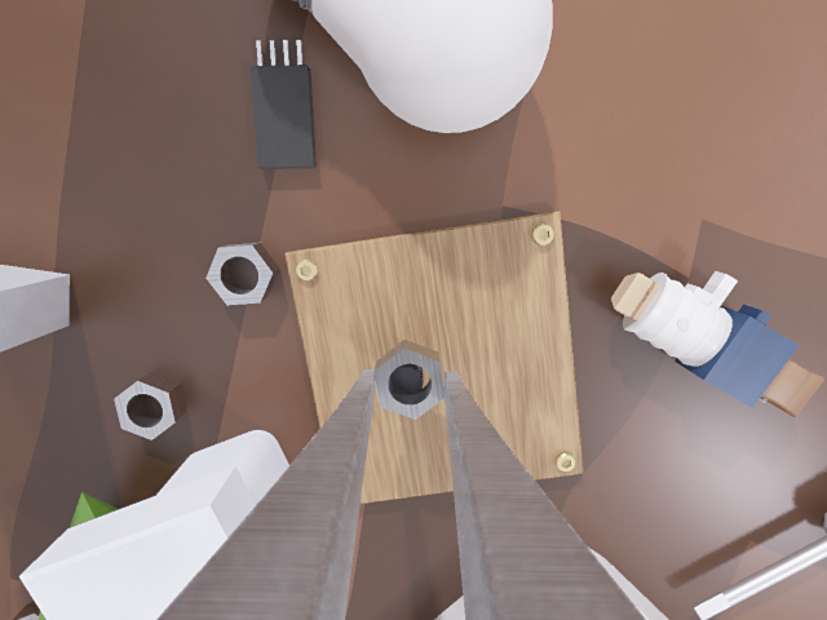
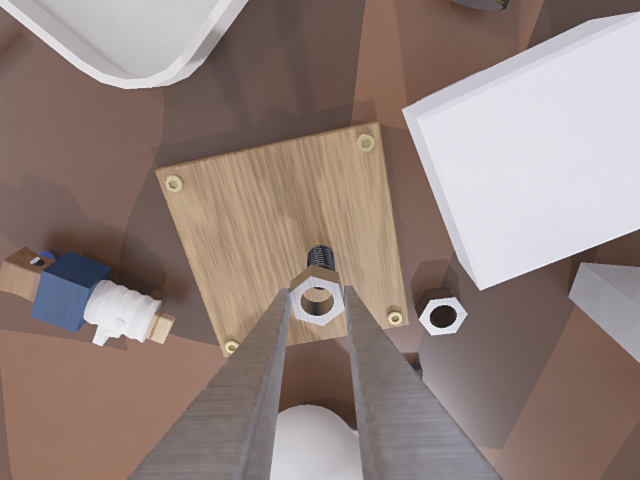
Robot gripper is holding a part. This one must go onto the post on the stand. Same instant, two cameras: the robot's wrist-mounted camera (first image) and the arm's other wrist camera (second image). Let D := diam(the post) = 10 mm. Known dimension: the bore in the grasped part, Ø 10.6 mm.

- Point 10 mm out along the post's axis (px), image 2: (321, 292)
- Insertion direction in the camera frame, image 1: [0.00, -0.21, 0.98]
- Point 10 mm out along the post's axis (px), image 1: (403, 398)
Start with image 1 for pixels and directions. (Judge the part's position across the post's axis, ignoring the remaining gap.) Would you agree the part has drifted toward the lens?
Yes
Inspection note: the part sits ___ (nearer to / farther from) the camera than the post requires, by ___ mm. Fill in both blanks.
Nearer to, 3 mm
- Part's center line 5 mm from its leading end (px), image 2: (317, 296)
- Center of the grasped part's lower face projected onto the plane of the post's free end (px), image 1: (410, 371)
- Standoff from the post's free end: 0.1 cm
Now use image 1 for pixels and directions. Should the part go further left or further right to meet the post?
left
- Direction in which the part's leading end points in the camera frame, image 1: [0.00, -0.21, 0.98]
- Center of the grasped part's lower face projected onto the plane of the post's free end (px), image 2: (317, 286)
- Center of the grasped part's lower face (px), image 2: (317, 288)
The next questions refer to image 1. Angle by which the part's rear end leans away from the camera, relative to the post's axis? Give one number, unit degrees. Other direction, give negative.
0
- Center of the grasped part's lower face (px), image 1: (410, 373)
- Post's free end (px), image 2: (321, 277)
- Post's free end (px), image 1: (404, 383)
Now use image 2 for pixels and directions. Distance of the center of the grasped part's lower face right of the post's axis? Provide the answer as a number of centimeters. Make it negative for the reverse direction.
-0.1
